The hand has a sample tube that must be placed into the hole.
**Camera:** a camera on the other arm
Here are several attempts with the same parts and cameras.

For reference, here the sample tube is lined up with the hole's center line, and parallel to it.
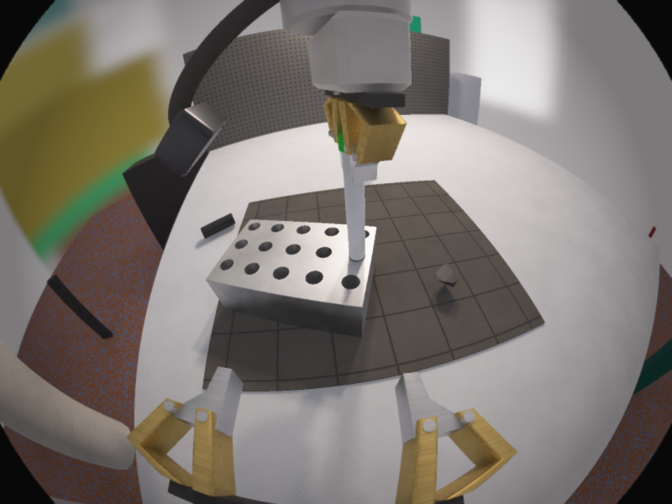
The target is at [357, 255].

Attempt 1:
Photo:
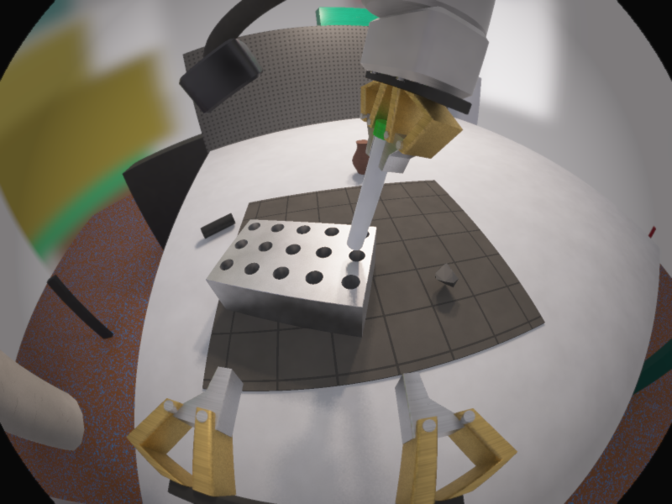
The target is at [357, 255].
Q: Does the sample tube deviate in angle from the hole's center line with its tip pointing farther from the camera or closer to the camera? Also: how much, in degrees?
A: 2° farther
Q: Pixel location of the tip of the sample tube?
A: [354, 245]
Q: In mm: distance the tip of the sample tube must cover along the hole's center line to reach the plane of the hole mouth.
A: 10 mm

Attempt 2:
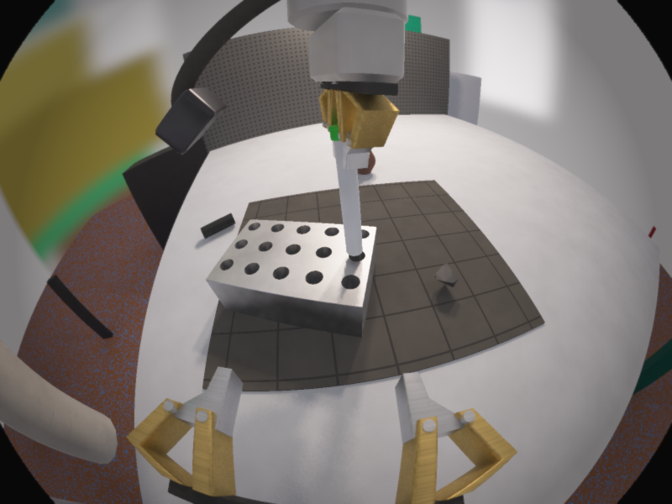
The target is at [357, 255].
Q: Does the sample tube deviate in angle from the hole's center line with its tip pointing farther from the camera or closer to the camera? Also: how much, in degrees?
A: 7° closer
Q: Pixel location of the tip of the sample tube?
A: [354, 251]
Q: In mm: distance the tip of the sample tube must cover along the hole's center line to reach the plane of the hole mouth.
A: 5 mm

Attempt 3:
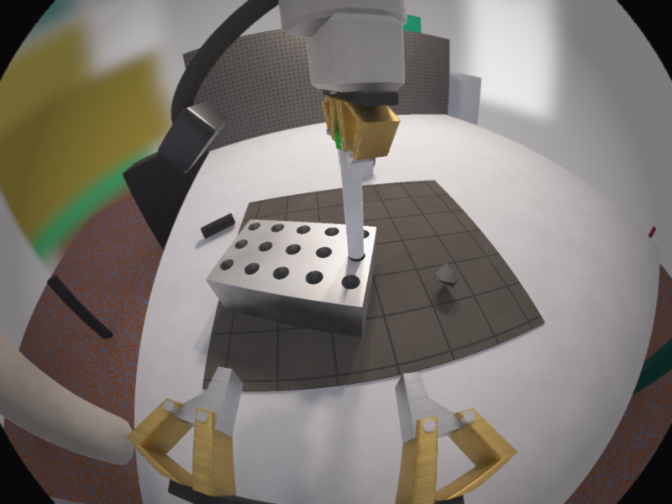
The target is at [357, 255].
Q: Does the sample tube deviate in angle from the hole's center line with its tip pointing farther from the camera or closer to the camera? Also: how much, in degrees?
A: 2° closer
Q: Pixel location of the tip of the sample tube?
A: [355, 254]
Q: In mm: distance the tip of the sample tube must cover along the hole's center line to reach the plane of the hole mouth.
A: 0 mm

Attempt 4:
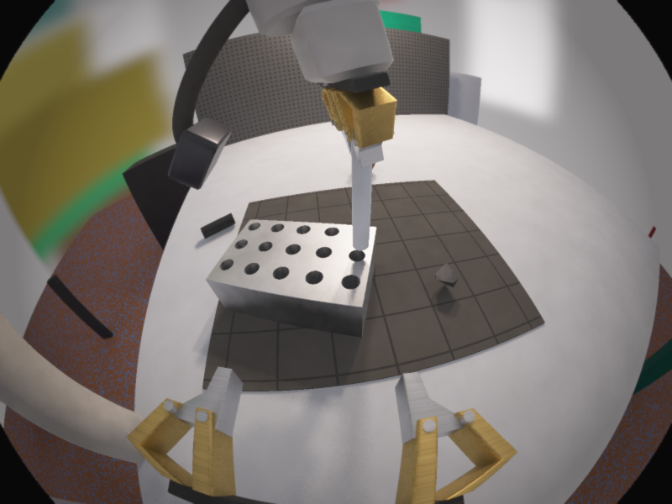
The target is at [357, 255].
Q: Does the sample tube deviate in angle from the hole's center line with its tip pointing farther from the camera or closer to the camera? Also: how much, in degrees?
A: 3° closer
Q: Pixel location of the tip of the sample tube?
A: [360, 246]
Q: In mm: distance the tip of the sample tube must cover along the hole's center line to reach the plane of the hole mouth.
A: 10 mm

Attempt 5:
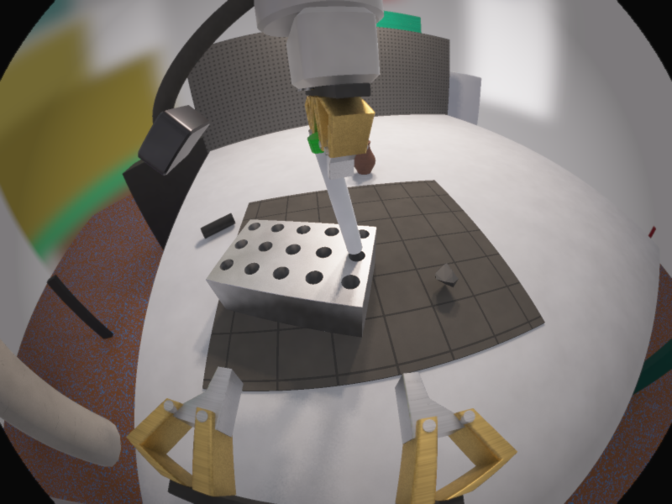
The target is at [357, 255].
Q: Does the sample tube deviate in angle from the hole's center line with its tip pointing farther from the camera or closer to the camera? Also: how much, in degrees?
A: 3° farther
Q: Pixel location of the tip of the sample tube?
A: [355, 249]
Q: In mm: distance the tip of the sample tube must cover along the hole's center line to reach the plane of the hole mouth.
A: 4 mm

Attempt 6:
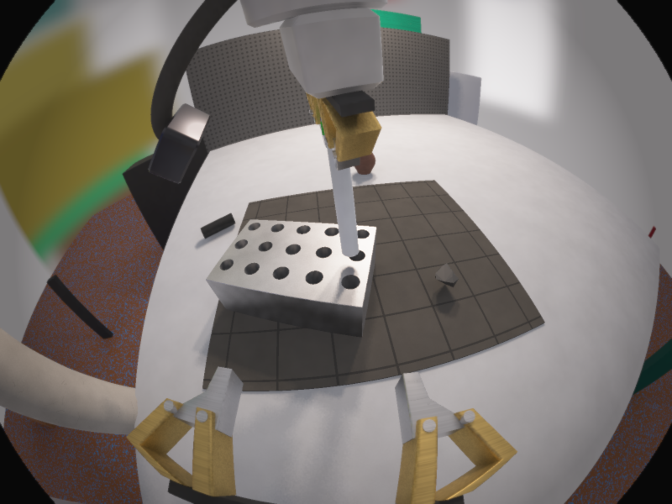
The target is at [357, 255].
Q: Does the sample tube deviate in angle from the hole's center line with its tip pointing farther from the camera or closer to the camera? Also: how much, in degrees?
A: 12° closer
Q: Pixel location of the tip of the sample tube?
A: [350, 252]
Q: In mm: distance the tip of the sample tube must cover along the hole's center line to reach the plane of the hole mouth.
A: 10 mm

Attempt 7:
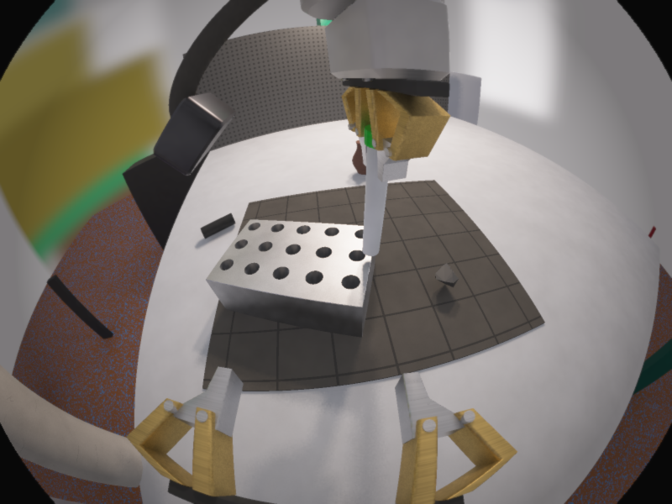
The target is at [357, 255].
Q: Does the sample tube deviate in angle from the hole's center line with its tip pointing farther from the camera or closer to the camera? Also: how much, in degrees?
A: 6° farther
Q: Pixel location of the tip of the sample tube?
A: [370, 250]
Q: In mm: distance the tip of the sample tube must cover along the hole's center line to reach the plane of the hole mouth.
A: 8 mm
